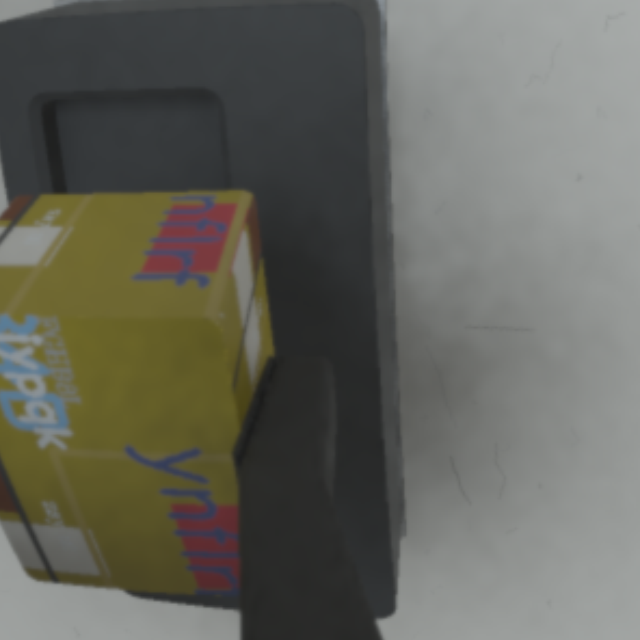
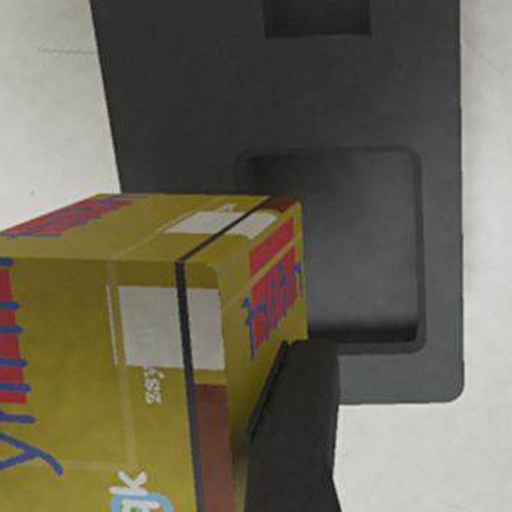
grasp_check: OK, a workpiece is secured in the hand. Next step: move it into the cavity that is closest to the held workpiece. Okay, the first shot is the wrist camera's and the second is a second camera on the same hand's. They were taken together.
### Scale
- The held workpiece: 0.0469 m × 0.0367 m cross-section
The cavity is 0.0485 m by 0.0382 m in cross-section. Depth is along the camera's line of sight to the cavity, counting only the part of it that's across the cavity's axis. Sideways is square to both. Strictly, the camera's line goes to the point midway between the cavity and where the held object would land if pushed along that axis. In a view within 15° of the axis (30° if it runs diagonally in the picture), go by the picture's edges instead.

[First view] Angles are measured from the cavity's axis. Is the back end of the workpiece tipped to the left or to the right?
right
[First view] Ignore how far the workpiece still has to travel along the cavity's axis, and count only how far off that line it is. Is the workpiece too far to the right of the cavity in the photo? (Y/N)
Y
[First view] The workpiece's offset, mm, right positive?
14.7 mm
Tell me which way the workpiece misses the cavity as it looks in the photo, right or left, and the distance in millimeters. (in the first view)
Right, 14.7 millimeters
